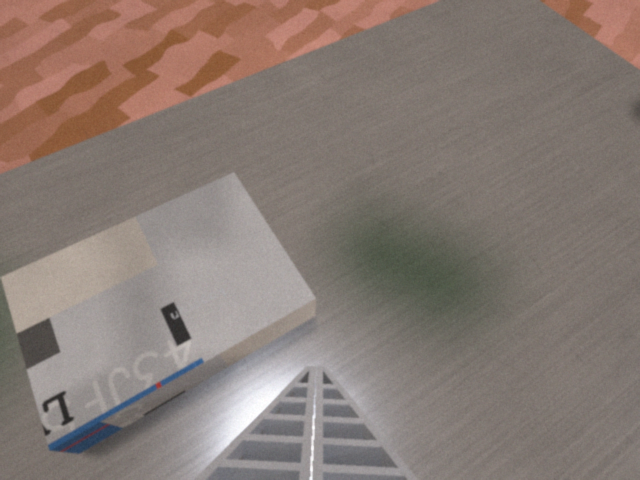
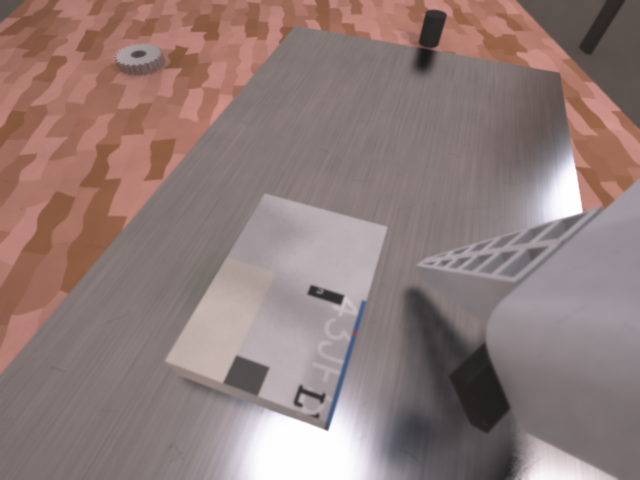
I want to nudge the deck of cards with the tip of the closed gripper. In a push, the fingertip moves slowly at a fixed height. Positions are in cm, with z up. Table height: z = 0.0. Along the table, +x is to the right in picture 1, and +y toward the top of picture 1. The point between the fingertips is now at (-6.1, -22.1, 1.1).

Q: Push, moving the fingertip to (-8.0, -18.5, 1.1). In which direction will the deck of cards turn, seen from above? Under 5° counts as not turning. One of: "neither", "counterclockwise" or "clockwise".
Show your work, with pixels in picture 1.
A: The push goes from (315, 376) to (269, 281).
In picture 1, it goes mostly up.
The center of mass is at (165, 297).
The push's line passes right of the center of mass.
Pushing up, right of the center of mass, turns it counterclockwise.
Answer: counterclockwise

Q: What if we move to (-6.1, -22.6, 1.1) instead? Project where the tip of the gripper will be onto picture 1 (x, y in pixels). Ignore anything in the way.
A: (315, 390)
